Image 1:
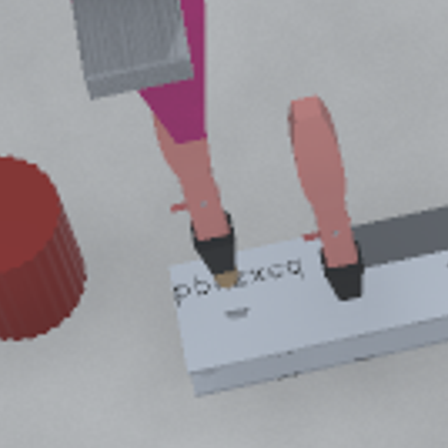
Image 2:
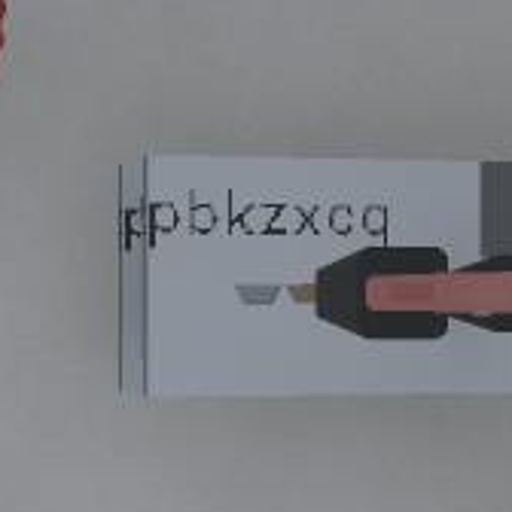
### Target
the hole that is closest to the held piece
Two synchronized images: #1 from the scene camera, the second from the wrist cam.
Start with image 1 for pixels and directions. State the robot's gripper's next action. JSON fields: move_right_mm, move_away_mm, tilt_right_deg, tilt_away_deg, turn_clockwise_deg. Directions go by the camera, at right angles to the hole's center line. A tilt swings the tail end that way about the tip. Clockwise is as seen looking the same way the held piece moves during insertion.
{"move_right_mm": 0.0, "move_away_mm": 0.0, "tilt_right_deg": 0, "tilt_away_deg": 0, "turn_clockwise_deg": 0}
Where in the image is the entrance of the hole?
(237, 314)
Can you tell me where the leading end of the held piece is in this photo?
(229, 286)
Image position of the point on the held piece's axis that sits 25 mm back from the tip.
(210, 225)
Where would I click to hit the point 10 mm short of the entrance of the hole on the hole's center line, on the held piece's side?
(230, 291)
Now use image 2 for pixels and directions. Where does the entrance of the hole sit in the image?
(258, 294)
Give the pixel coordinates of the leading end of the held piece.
(300, 293)
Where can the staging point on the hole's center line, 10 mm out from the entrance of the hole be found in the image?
(293, 293)
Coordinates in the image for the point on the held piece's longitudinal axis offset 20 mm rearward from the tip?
(388, 293)
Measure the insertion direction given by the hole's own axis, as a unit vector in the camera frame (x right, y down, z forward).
[-0.20, 0.00, 0.98]
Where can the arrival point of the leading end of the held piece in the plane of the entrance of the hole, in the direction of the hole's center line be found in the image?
(258, 294)
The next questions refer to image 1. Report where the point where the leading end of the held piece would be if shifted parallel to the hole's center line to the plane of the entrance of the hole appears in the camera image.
(237, 314)
